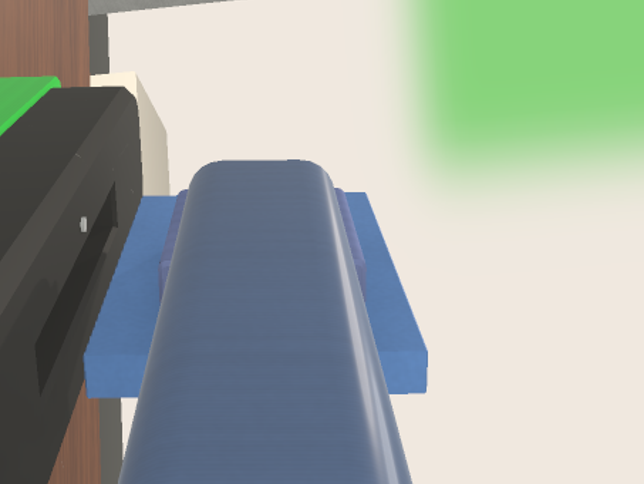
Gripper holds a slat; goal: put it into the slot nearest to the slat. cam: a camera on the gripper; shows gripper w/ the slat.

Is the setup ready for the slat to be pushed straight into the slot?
Yes. It's lined up and straight, so guide it straight in.
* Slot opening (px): [86, 272]
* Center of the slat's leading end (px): [119, 276]
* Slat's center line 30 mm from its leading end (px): [345, 272]
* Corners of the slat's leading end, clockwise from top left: [141, 196], [143, 225], [86, 398], [82, 355]
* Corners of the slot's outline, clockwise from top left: [114, 186], [117, 225], [42, 405], [36, 347]
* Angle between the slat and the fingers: 90.4°
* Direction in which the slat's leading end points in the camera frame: [-1.00, 0.02, 0.02]
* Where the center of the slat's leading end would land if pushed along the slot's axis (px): [85, 276]
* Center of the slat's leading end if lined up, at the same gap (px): [120, 272]
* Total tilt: 0.1°
